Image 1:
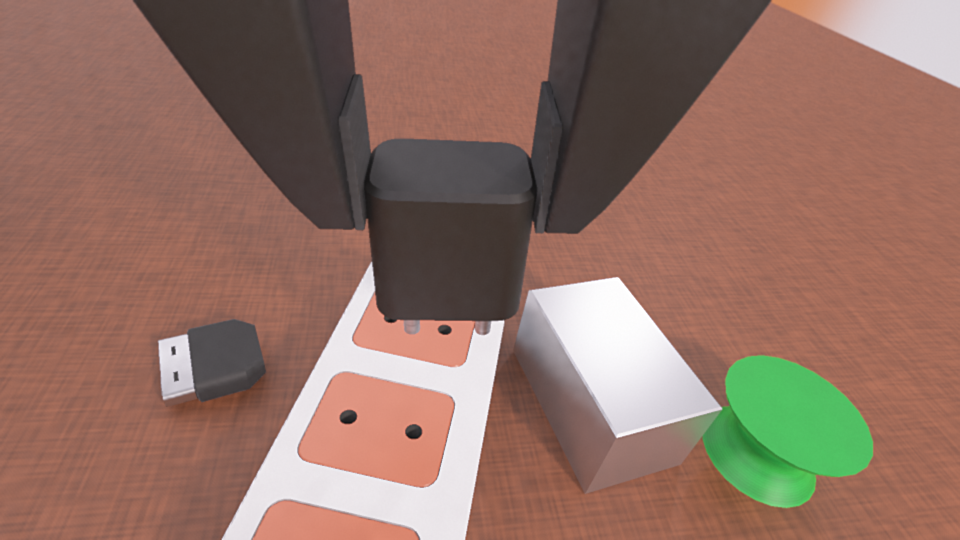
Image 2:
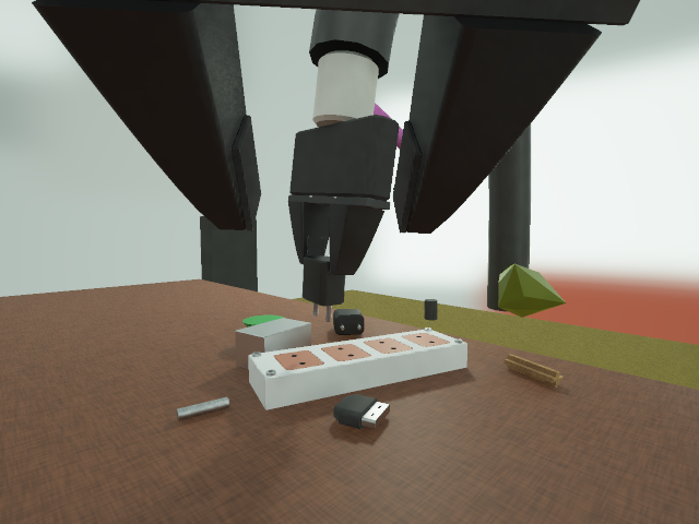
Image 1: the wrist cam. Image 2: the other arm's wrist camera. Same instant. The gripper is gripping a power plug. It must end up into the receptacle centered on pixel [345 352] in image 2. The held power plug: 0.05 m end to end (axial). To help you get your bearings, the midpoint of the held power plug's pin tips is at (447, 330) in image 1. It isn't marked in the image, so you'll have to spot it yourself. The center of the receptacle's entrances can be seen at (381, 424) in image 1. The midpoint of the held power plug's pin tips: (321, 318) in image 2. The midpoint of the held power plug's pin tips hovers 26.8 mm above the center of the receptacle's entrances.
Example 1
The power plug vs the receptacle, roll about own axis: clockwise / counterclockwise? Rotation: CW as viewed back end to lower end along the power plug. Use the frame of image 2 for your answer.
Counterclockwise

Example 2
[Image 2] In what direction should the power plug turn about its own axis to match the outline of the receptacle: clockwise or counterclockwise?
Clockwise

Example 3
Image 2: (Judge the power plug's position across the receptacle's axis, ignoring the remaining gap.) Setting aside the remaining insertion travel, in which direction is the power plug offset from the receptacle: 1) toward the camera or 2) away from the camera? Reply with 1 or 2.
2

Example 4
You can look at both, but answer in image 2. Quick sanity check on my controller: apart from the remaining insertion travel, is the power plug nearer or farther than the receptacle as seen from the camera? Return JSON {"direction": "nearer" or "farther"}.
{"direction": "farther"}

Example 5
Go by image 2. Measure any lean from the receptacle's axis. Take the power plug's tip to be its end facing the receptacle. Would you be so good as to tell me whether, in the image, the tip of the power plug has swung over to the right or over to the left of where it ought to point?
It has swung 3° over to the left.

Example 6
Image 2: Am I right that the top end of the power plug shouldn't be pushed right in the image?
Yes

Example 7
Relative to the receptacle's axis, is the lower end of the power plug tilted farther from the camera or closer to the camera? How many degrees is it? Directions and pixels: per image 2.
Farther, 3 degrees

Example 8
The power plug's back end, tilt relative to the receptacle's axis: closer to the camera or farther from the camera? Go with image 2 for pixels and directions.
Closer

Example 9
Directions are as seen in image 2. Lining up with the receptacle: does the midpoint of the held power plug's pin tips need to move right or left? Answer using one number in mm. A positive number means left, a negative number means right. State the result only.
-19.6
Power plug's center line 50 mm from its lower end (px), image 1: (451, 166)
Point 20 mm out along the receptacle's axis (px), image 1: (381, 380)
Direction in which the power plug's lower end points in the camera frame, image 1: [-0.06, 0.75, 0.66]
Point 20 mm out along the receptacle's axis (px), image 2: (345, 328)
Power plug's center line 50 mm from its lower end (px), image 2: (324, 258)
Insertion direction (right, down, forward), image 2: [0.00, 1.00, 0.08]
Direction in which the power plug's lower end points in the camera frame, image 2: [-0.06, 0.99, 0.13]
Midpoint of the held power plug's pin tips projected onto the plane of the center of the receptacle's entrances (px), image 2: (321, 350)
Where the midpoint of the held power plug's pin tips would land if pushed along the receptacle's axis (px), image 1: (439, 390)

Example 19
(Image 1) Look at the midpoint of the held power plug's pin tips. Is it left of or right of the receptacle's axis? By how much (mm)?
Right, 16.0 mm

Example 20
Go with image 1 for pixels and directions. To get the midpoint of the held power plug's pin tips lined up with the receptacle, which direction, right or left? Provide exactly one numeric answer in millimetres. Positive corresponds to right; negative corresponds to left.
-16.0
